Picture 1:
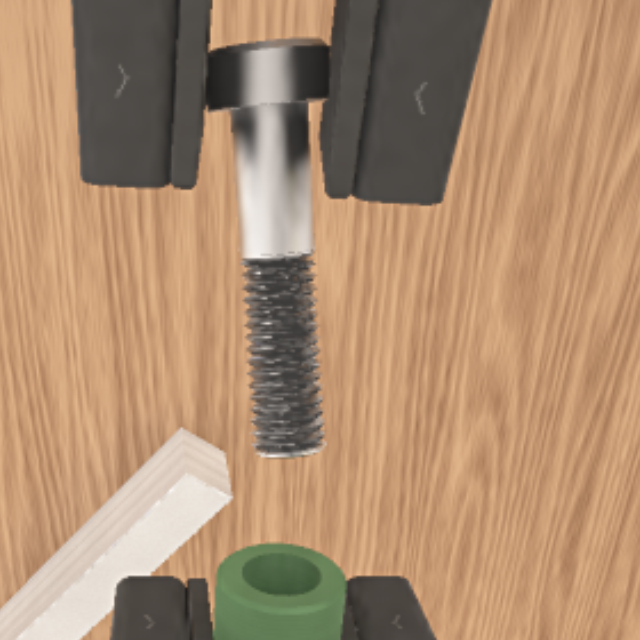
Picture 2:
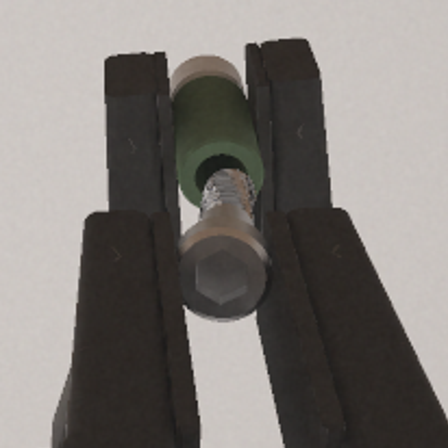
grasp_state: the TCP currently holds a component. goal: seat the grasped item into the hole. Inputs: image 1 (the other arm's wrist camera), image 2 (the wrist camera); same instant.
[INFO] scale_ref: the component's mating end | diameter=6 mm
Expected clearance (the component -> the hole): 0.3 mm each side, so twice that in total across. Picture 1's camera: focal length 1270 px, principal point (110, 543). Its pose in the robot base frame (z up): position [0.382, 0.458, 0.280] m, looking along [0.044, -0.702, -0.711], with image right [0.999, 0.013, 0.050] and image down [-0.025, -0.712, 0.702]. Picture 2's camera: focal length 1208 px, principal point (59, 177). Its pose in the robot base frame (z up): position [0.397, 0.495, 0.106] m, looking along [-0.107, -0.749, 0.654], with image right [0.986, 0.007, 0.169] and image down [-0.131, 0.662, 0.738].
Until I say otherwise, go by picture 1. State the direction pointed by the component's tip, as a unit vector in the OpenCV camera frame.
[0.10, 0.95, 0.28]
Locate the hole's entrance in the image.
(281, 574)
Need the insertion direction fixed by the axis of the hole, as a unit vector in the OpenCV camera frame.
[0.00, 0.86, 0.52]
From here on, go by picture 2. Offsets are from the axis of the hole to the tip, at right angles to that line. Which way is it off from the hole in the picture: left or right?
Right
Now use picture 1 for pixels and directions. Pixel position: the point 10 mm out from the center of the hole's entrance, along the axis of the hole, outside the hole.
(290, 466)
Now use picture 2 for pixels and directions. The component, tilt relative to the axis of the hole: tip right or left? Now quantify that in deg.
4.1° right
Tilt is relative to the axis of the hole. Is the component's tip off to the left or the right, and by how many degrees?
The right, 4.1°
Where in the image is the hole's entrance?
(221, 177)
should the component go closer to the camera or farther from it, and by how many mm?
farther from the camera, 3.2 mm
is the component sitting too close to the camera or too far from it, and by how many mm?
too close to the camera, 3.2 mm
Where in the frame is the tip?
(229, 192)
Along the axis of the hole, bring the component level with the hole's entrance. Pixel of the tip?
(222, 154)
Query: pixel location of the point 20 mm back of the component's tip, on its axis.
(224, 242)
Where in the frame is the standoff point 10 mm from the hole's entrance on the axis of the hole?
(228, 217)
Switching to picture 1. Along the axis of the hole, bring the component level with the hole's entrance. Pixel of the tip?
(280, 553)
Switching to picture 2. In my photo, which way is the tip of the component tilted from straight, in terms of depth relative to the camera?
Away from the camera
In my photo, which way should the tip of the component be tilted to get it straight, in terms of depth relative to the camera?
Toward the camera
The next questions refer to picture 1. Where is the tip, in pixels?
(289, 450)
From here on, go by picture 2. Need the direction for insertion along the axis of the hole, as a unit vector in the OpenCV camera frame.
[0.03, -0.47, 0.88]
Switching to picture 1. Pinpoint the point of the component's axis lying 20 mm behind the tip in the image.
(274, 194)
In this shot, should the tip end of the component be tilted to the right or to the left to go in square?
It should be tilted to the left.
